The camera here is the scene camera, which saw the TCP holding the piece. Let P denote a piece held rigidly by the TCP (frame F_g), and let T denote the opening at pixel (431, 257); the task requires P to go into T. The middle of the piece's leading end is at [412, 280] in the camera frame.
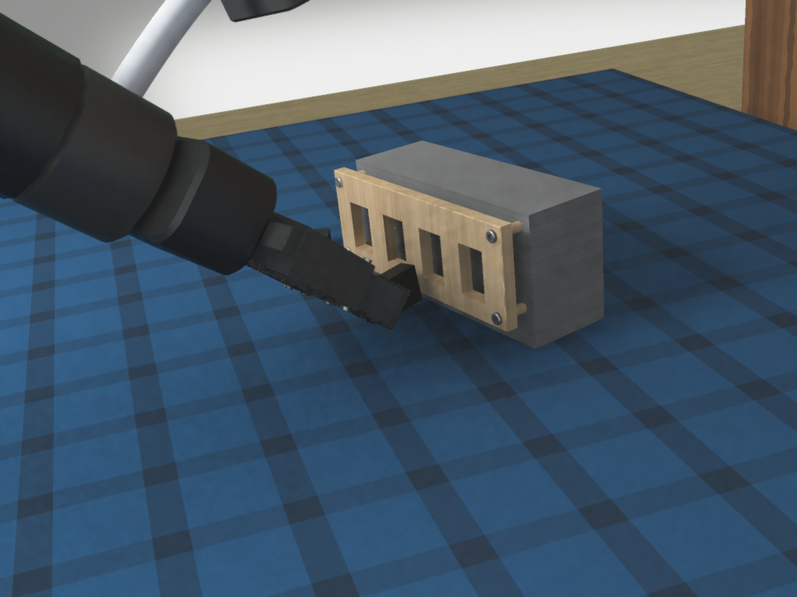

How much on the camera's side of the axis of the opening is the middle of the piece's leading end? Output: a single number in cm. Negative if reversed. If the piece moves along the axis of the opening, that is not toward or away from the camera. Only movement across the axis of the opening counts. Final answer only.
-1.5
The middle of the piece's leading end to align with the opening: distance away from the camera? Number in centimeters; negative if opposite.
-1.5
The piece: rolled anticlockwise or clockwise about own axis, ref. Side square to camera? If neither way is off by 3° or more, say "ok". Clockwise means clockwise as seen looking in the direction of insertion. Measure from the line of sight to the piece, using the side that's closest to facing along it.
clockwise
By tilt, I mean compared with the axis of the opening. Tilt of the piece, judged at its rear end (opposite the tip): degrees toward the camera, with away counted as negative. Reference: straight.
6°
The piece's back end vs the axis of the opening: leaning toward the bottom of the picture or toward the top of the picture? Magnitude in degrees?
down, 7°
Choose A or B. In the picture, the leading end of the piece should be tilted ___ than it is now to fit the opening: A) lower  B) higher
A
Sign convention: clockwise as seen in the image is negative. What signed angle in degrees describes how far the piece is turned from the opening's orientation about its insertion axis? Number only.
6
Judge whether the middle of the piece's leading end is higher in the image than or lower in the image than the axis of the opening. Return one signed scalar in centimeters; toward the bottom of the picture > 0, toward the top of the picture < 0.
0.8
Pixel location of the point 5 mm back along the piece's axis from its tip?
[405, 284]
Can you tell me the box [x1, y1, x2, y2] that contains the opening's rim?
[418, 227, 444, 286]
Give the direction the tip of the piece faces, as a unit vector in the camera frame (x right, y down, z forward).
[0.70, -0.41, 0.59]
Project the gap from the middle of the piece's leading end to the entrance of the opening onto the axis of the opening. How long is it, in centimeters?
0.6 cm
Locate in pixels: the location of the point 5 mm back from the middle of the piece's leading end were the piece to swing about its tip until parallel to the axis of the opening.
[404, 283]
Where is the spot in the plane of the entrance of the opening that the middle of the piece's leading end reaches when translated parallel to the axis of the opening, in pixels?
[422, 277]
